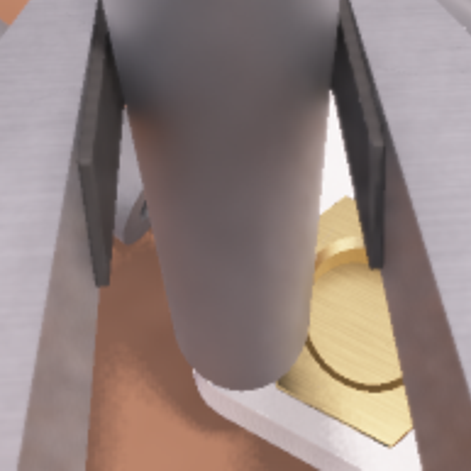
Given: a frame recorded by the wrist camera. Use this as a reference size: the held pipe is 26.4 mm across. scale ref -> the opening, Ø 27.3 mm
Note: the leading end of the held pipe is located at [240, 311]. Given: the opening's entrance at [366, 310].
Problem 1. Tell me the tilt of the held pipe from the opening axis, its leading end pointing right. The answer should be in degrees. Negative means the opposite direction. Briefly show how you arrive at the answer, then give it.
Leading end at [240, 311]
50 mm back along its center line: [234, 205]
If it were straight, that would be at [239, 210]
The difference has a component of 5.7 px left
At about 6.46 px/mm, that's 5.7 / 6.46 = 0.9 mm
Its rear end leans asin(0.9 / 50) = 1° that way, so its leading end points right
So: 1
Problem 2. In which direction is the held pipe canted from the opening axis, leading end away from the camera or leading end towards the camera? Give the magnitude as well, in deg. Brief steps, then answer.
If it were straight, the held pipe would be seen about 16° from end-on
It's seen about 17° from end-on
Its rear end leans 17 - 16 = 1° away from the camera, so its leading end points towards the camera
So: 1° towards
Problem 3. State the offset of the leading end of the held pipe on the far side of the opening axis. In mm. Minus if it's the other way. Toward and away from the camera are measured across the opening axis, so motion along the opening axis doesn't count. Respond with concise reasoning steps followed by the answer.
Leading end at [240, 311], opening at [366, 310]
Gap along the axis ≈ 31.6 mm
Pushed straight in, it lands at [241, 356]
Its miss has a component of 76.0 px towards the camera
Scale that way ≈ 5.08 px/mm
Offset = 76.0 / 5.08 = 15.0 mm
So: -15.0
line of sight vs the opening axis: 17°
